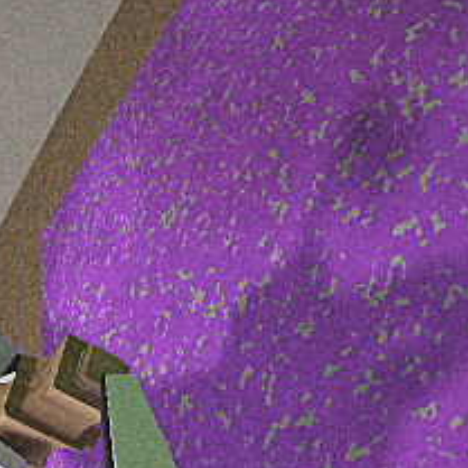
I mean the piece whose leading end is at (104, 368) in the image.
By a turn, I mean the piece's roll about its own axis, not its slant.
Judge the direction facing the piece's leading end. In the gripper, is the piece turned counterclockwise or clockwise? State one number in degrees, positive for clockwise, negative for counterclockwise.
-12.2
